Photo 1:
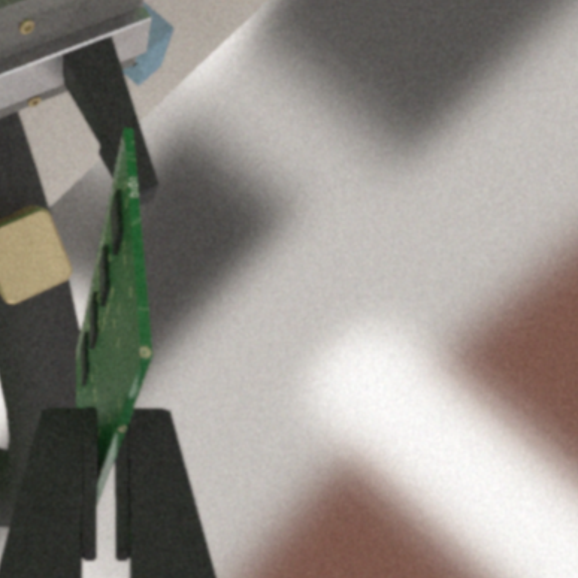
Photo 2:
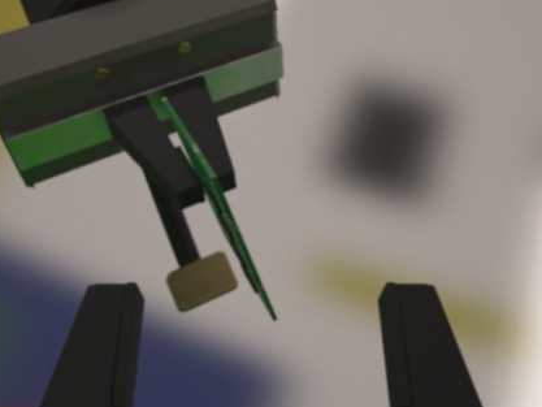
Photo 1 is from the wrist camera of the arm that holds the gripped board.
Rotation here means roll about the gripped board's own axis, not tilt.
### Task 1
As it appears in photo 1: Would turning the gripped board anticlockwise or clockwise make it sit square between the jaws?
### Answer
Anticlockwise

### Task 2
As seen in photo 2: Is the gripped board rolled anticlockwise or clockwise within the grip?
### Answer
Anticlockwise
